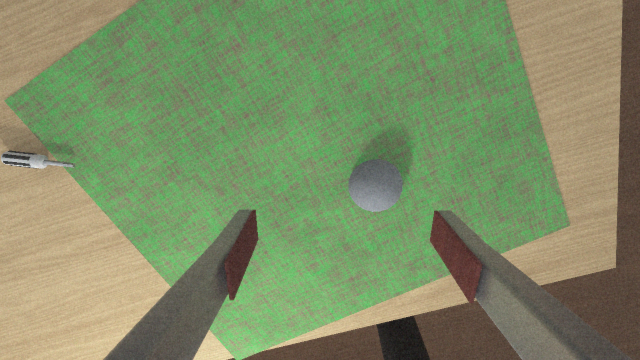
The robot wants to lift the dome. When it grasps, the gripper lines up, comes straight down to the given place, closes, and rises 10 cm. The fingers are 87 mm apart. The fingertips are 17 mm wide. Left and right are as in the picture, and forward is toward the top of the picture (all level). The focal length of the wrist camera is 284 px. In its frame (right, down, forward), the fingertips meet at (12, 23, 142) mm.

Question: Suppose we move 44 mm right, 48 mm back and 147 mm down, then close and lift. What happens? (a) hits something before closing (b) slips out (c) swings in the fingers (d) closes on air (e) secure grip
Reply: b

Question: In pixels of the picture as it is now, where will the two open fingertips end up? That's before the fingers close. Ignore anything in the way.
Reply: (334, 196) and (418, 196)

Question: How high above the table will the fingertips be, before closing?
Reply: 23 mm

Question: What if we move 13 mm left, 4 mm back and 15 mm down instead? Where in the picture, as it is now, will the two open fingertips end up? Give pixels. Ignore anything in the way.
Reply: (240, 217) and (397, 218)

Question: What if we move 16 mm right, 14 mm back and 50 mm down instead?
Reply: (298, 207) and (426, 207)
